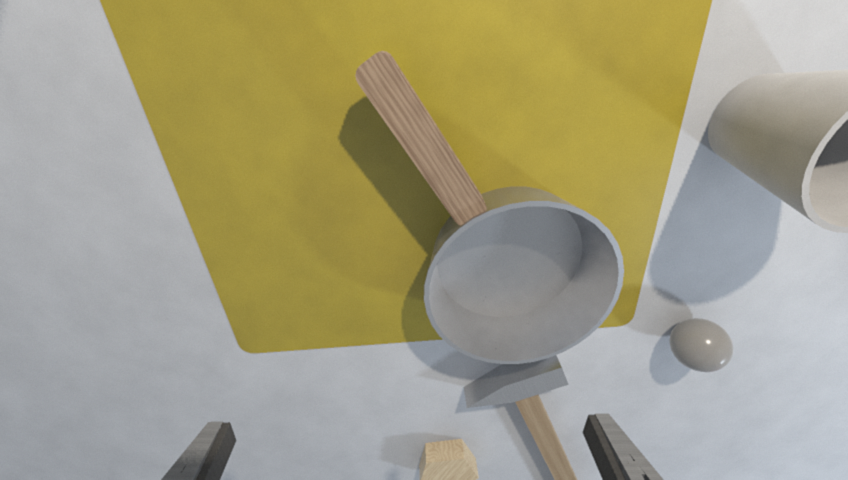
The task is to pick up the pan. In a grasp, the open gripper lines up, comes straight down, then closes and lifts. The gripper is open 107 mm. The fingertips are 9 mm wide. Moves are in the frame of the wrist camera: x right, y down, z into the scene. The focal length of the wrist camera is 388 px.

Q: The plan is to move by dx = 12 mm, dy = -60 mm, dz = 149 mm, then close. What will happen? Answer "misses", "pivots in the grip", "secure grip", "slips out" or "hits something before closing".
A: pivots in the grip
